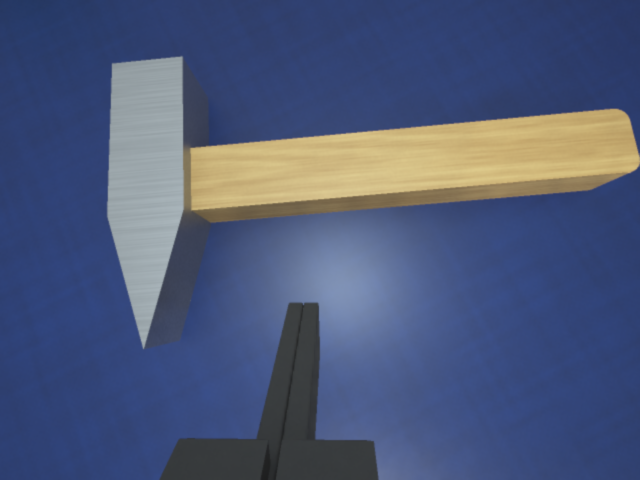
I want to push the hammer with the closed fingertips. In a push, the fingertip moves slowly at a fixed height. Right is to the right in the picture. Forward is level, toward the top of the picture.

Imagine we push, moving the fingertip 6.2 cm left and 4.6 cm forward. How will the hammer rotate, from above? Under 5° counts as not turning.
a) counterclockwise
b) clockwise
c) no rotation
b

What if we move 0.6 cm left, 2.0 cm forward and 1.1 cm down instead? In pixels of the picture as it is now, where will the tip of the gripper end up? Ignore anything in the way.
(292, 267)
